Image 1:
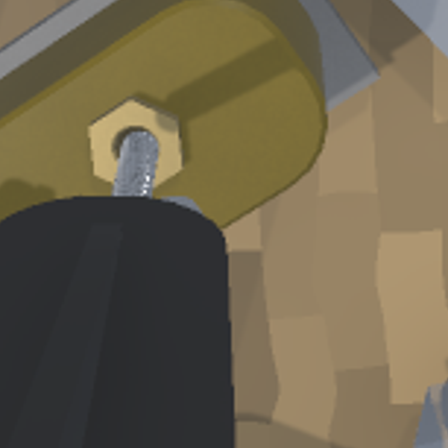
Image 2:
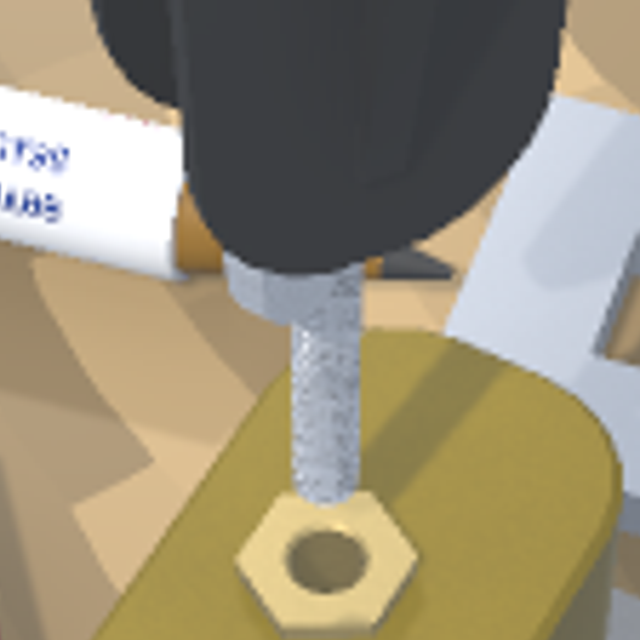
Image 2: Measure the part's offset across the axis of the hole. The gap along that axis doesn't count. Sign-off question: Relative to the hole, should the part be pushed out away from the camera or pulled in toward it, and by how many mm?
In toward the camera, 2.9 mm

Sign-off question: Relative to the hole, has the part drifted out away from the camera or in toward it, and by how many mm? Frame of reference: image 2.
Out away from the camera, 2.9 mm

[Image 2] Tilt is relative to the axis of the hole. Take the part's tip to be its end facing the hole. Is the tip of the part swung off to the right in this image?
No.

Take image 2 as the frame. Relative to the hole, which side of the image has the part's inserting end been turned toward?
Left

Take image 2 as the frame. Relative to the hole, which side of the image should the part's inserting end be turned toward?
Right
